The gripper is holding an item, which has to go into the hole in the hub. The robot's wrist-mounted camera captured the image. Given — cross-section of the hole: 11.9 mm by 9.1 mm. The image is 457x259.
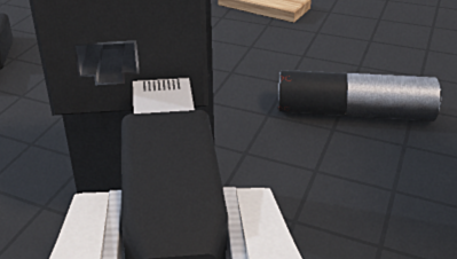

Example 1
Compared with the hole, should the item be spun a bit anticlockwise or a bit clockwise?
anticlockwise

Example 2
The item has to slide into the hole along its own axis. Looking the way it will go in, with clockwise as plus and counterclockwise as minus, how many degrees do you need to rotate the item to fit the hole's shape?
-2.2°

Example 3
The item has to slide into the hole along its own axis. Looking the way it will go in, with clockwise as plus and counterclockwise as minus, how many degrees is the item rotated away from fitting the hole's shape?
+2.2°

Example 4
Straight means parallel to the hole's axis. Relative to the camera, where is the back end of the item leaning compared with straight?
Away from the camera

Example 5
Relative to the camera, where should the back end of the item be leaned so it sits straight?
Toward the camera

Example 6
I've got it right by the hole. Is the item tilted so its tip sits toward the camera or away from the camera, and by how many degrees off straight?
Tip toward the camera, 4.1°

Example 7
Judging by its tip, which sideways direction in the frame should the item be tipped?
Right

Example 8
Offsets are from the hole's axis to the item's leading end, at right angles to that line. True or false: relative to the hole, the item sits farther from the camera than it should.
True

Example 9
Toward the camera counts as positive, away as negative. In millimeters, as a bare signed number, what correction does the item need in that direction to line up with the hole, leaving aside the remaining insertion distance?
6

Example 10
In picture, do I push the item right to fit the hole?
No
